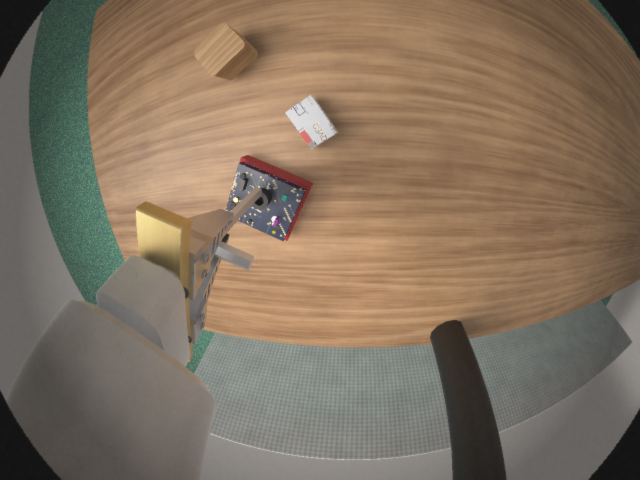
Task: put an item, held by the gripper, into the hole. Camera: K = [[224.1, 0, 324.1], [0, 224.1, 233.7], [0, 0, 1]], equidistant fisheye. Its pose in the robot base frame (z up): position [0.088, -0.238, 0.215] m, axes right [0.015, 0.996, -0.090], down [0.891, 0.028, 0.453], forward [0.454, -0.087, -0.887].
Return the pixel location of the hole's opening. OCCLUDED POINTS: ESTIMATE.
[258, 200]

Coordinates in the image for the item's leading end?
[257, 191]

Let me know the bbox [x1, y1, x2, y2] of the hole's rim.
[253, 195, 263, 206]

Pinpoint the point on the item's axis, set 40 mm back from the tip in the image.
[237, 212]

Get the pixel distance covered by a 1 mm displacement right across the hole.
1.0

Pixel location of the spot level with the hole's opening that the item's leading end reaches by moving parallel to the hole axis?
[258, 190]

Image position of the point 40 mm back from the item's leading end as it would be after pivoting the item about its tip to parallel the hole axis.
[237, 208]

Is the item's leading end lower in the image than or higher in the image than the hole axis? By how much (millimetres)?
higher, 9.3 mm

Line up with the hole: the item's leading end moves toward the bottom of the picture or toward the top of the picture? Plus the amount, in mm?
down, 9.3 mm

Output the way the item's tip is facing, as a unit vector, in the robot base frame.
[-0.08, 0.03, -1.00]

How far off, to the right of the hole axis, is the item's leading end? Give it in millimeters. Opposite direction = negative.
1.1

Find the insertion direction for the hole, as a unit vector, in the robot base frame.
[0.00, 0.00, -1.00]

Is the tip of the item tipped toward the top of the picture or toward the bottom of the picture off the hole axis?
up

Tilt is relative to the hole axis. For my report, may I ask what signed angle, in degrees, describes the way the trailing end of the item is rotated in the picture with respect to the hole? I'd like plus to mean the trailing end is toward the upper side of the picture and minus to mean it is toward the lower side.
-5°

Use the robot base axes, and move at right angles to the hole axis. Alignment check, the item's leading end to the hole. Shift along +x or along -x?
+x

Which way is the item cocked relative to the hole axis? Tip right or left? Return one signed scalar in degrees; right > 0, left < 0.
2
